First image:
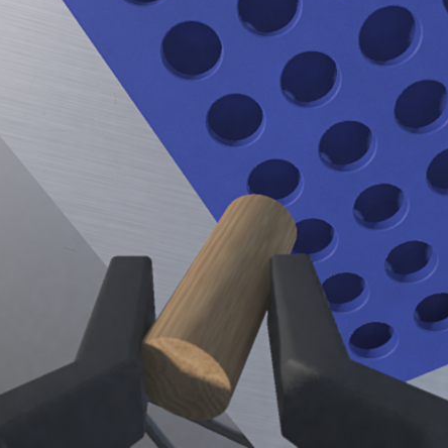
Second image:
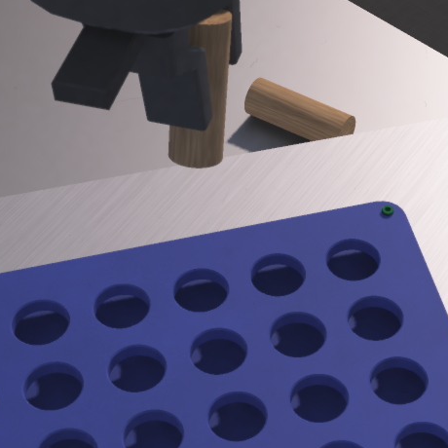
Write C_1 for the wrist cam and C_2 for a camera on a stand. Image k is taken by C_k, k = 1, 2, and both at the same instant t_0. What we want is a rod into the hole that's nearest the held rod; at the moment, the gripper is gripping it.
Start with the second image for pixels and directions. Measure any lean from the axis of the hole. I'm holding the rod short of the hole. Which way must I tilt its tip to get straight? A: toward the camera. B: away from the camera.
B
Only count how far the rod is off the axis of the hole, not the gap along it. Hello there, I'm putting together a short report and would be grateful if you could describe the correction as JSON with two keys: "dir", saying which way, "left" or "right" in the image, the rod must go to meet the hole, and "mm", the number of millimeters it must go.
{"dir": "left", "mm": 1.9}
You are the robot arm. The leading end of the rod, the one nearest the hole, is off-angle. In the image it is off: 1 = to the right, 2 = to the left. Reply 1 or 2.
2
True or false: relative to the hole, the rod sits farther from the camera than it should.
False
